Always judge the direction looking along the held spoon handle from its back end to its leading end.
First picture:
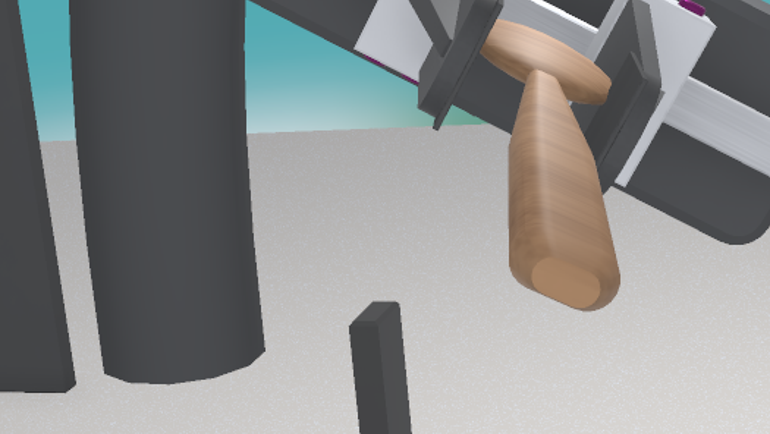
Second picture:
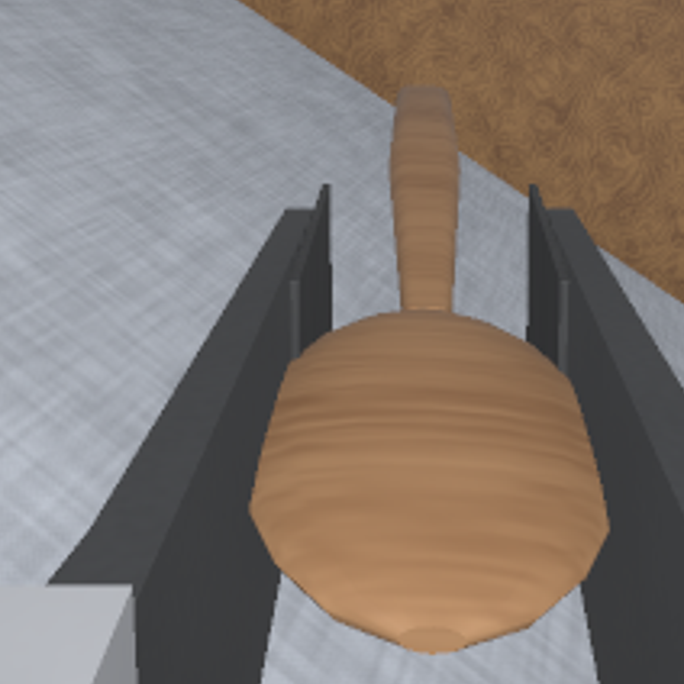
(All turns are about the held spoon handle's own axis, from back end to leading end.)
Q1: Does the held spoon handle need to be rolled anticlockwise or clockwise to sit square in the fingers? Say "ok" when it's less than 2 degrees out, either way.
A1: anticlockwise
